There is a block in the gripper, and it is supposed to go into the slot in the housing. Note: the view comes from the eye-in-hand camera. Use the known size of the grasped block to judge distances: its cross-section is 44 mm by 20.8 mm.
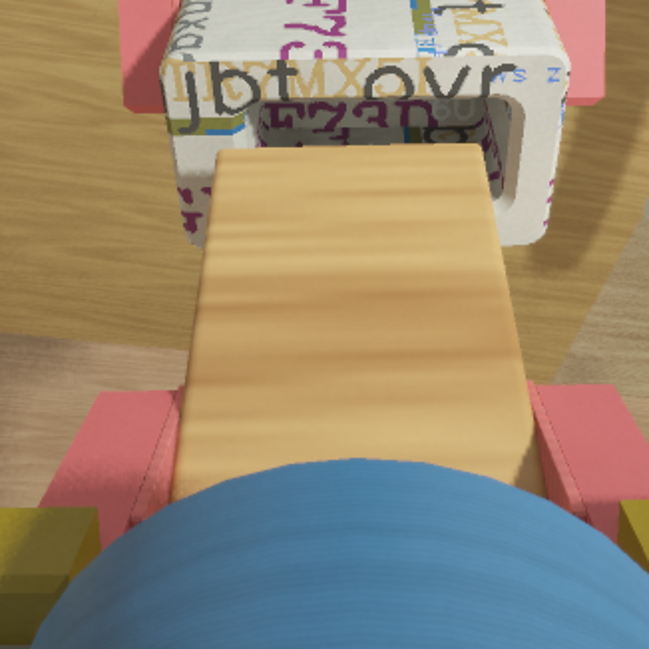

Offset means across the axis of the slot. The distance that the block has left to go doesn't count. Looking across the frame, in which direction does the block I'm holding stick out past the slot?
To the left.
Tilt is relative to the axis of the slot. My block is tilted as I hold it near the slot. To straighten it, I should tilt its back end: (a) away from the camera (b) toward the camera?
b
